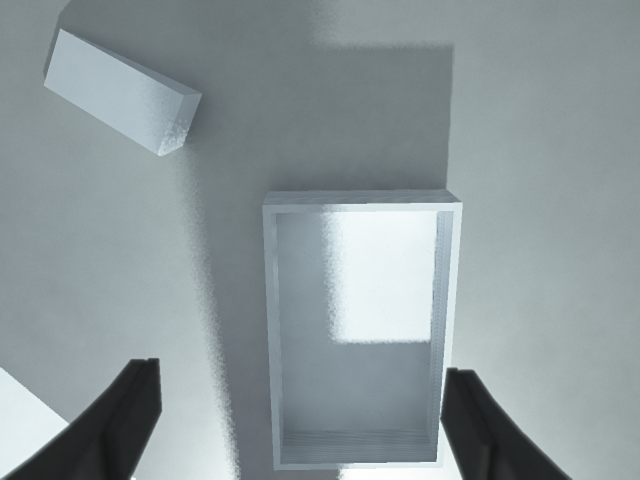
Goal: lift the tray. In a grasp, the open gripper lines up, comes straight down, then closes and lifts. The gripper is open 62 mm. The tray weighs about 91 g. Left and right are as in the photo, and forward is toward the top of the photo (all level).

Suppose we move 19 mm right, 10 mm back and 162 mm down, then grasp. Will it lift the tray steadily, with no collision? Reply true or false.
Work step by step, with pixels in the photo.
Open fingertips: (286, 227) and (403, 231)
Their height above the table: 13 mm
Way in: a finger hits the tray at (271, 249).
Answer: false

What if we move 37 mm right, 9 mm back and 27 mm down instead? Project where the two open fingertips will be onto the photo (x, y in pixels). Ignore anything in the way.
(326, 356) and (550, 364)

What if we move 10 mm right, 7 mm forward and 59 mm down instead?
(241, 264) and (431, 270)

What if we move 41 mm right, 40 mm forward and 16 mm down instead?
(348, 190) and (618, 200)
